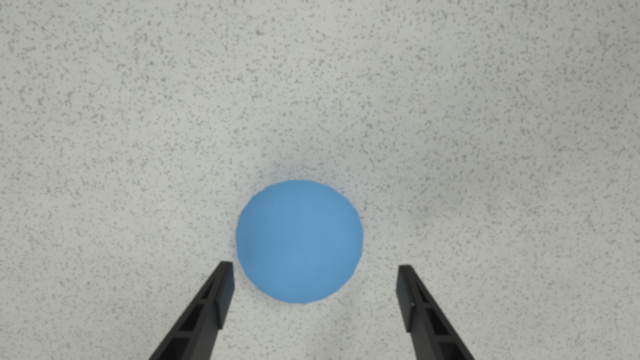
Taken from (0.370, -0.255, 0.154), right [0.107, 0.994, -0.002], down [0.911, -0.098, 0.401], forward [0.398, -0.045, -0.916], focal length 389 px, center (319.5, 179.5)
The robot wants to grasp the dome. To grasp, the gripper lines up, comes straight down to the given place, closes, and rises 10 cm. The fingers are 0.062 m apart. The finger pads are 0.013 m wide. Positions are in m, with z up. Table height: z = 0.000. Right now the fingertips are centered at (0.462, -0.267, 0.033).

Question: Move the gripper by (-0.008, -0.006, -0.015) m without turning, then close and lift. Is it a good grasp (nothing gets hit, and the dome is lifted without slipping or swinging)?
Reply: No

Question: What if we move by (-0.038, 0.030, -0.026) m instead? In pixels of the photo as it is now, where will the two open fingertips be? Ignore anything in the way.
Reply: (301, 151) and (456, 154)

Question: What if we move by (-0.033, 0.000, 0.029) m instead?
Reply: (189, 242) and (411, 246)

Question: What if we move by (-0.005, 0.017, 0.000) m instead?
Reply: (277, 260) and (442, 263)

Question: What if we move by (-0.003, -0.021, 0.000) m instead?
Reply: (178, 274) and (340, 277)

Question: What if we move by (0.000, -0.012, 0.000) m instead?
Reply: (202, 277) and (364, 280)
